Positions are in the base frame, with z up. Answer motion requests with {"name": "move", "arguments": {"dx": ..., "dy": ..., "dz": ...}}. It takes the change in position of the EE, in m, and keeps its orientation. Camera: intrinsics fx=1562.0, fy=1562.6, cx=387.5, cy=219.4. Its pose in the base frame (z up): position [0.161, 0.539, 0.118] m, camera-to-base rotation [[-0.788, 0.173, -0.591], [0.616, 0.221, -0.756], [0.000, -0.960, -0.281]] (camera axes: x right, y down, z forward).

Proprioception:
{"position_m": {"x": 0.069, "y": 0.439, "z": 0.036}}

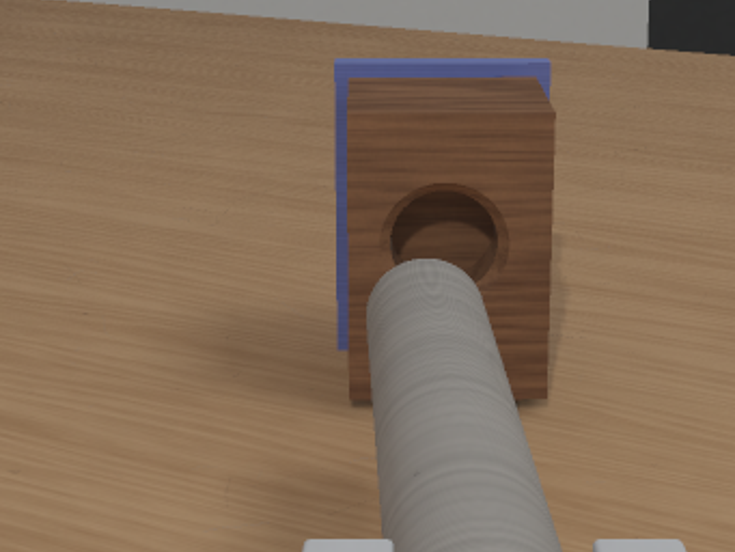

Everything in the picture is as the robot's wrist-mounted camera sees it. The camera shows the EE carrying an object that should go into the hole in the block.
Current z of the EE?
0.036 m
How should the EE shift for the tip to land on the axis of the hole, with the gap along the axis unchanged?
{"name": "move", "arguments": {"dx": -0.004, "dy": 0.003, "dz": 0.001}}
